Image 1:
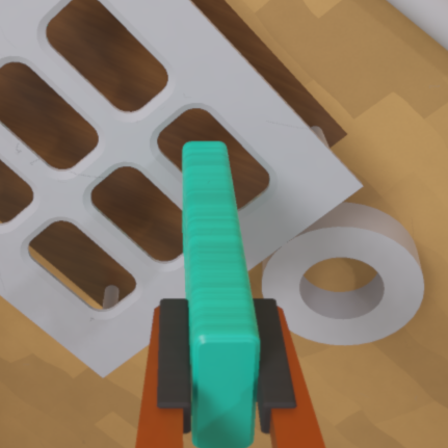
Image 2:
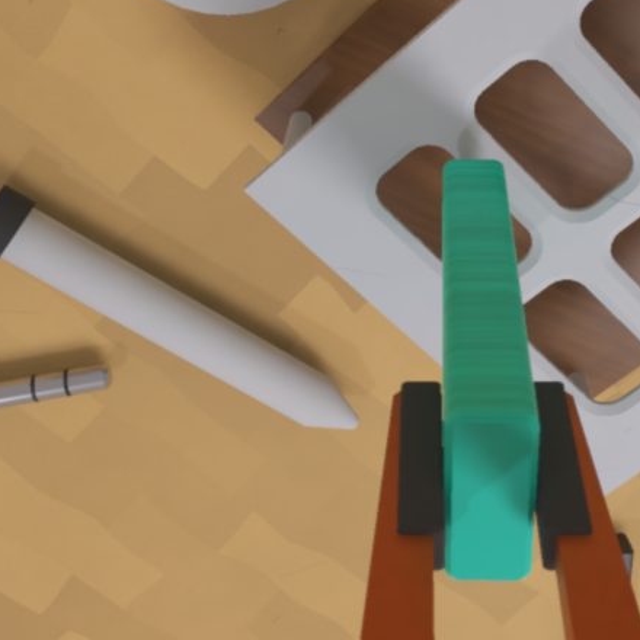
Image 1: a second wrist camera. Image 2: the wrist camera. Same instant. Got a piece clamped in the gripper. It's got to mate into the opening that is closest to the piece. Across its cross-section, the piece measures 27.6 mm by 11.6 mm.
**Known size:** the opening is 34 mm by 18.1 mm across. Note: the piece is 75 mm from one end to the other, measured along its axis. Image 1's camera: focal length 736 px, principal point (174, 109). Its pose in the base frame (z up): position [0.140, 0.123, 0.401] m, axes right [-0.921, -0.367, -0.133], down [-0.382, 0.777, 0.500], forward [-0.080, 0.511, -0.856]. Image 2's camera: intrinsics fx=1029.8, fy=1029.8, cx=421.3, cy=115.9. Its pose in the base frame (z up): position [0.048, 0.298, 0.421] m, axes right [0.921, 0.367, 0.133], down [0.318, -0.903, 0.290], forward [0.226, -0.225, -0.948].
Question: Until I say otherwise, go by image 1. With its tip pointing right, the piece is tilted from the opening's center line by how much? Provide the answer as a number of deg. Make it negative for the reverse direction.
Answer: -1
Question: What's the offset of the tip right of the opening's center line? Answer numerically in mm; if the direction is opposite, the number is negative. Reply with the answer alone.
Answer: -3
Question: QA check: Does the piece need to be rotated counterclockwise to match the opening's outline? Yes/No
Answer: Yes
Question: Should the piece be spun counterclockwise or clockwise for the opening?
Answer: Counterclockwise
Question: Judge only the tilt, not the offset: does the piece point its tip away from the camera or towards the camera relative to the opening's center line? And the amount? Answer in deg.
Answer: towards, 1°
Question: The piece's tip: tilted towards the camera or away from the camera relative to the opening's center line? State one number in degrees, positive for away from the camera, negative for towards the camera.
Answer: -1
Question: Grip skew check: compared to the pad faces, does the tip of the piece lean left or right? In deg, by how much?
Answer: left, 1°
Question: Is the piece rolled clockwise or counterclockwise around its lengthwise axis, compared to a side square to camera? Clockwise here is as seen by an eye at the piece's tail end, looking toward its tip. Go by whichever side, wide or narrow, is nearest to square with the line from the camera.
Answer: clockwise
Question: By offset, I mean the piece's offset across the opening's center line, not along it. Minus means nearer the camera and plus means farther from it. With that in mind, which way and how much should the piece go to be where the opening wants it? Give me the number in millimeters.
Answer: -3 mm
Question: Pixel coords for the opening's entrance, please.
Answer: (214, 163)
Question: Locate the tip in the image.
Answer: (203, 185)
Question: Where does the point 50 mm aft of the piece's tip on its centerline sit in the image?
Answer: (216, 307)
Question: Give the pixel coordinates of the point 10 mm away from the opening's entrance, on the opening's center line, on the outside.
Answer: (216, 181)
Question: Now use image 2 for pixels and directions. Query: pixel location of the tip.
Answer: (472, 221)
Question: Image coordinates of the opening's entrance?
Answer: (455, 221)
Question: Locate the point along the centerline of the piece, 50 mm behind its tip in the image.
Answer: (482, 383)
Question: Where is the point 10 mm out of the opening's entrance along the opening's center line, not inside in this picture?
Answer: (456, 247)
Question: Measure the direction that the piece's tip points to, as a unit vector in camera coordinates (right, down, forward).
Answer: [0.02, -0.39, 0.92]
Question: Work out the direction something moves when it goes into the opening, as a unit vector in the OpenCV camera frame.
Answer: [0.00, -0.41, 0.91]
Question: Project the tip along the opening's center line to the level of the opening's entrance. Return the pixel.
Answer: (470, 206)
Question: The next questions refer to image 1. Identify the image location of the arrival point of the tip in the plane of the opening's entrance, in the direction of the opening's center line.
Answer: (203, 174)
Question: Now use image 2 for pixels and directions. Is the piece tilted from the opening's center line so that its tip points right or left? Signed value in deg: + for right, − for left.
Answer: 1
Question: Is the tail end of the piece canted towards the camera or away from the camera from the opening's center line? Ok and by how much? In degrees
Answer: towards, 1°
